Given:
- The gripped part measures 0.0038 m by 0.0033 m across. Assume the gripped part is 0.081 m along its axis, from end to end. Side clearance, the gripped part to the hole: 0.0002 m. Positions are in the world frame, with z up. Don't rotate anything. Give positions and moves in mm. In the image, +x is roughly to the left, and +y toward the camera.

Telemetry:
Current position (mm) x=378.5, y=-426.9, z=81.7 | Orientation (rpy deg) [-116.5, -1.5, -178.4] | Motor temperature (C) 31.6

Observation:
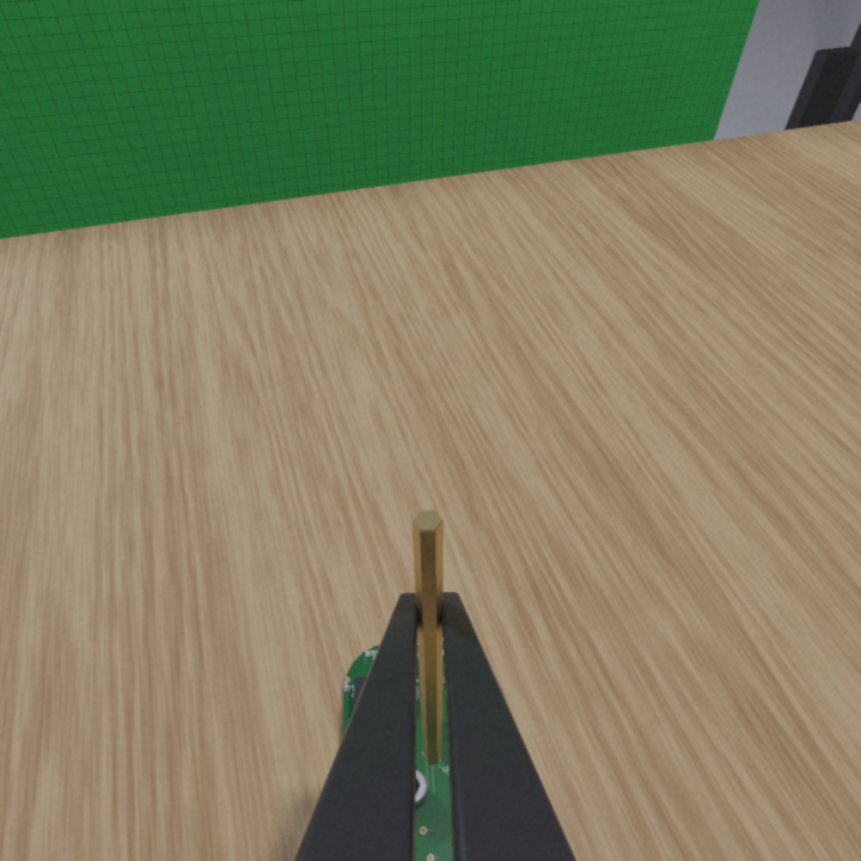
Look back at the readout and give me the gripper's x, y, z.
x=378.5, y=-426.9, z=81.7
